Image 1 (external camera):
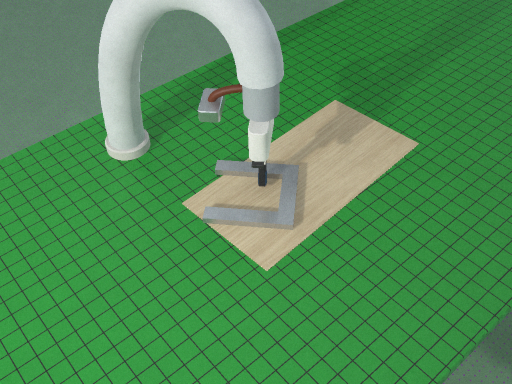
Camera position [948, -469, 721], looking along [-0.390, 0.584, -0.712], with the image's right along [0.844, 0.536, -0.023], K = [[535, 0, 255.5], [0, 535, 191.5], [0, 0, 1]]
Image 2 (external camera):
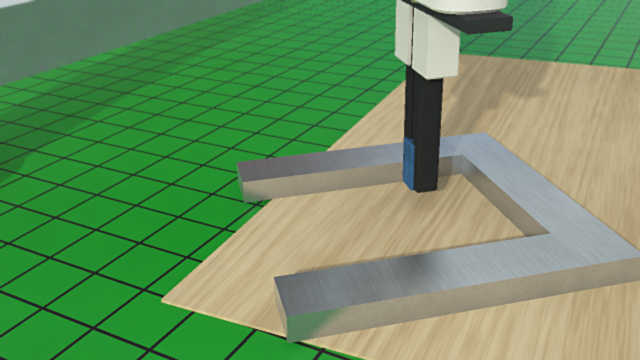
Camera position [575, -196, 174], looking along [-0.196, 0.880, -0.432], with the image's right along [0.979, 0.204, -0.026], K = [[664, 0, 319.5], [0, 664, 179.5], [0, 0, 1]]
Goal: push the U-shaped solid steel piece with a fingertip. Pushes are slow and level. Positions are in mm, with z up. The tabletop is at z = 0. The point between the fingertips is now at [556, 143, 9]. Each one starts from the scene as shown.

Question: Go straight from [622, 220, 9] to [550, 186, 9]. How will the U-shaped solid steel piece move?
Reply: It slides, and turns counterclockwise by about 20° (seen from above).

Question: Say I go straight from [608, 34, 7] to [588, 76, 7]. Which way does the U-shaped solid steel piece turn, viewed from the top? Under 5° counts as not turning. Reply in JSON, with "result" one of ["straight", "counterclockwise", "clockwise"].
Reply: {"result": "straight"}

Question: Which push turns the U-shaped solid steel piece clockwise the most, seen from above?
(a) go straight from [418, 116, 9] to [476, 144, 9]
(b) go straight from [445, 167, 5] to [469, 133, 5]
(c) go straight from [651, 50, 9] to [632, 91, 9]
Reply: (a)

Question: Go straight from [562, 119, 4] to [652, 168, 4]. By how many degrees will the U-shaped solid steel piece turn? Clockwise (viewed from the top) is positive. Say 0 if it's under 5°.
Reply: 0

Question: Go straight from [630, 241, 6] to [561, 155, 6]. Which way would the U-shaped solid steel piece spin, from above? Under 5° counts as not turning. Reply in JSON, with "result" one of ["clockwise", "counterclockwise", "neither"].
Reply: {"result": "counterclockwise"}

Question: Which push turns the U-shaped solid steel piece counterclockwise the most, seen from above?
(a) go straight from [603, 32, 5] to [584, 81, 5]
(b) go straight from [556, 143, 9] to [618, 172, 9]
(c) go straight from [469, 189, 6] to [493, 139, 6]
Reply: (c)

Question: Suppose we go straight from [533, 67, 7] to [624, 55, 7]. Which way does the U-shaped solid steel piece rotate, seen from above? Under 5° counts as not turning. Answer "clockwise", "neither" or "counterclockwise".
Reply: counterclockwise

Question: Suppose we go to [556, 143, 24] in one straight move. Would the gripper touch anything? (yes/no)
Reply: no

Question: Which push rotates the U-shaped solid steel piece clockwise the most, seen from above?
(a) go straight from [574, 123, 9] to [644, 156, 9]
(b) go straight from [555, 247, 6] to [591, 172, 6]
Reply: (b)
